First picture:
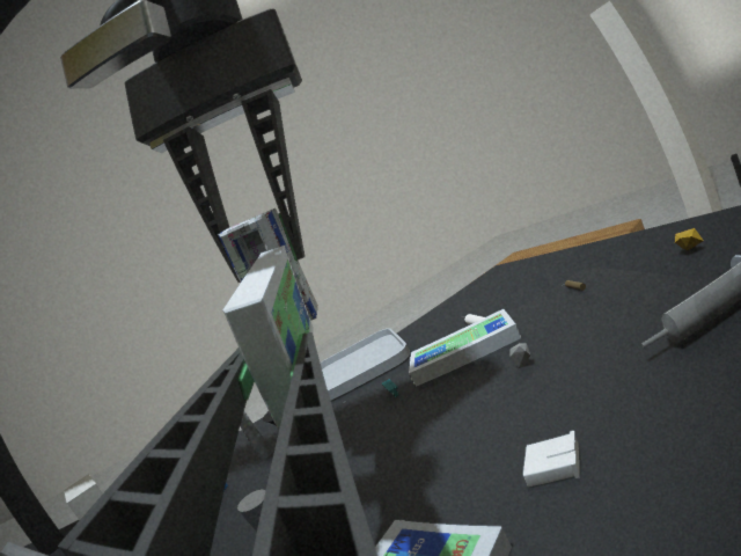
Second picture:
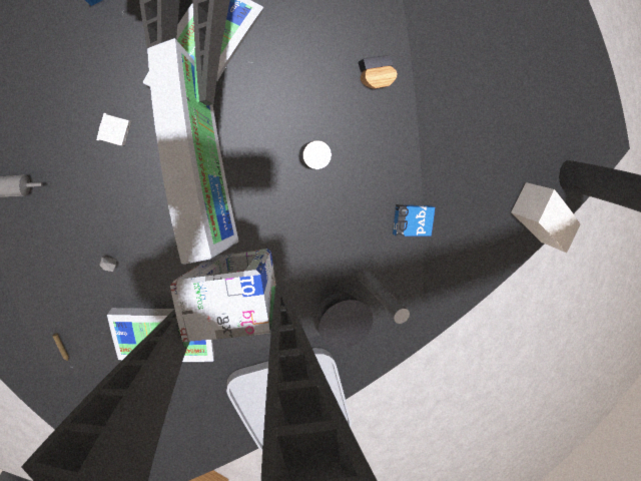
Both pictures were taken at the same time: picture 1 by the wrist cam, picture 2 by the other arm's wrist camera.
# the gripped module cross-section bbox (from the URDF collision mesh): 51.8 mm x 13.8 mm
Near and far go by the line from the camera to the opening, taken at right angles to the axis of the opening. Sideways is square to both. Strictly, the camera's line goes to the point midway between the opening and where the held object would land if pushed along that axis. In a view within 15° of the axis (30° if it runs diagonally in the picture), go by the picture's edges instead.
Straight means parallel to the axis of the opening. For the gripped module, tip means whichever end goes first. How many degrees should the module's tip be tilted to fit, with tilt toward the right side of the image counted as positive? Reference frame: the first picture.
2°

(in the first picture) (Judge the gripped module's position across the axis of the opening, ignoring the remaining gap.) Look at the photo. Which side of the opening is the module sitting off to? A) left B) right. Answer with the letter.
B

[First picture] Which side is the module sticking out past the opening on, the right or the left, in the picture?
right

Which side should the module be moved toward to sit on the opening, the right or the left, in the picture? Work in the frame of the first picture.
left

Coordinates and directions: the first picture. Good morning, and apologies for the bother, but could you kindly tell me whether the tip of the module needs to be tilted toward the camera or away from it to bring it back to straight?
Toward

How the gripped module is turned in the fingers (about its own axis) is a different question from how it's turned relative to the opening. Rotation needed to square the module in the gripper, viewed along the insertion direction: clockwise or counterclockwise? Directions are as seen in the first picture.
Clockwise

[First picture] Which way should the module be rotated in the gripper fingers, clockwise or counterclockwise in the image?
Clockwise

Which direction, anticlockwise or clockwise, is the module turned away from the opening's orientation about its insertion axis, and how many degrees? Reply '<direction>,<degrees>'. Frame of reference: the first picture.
clockwise,5

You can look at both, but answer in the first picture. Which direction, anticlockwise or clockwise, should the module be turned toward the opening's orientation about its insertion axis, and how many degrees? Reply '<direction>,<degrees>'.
anticlockwise,5

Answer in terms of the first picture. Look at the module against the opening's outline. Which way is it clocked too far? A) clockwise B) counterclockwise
A
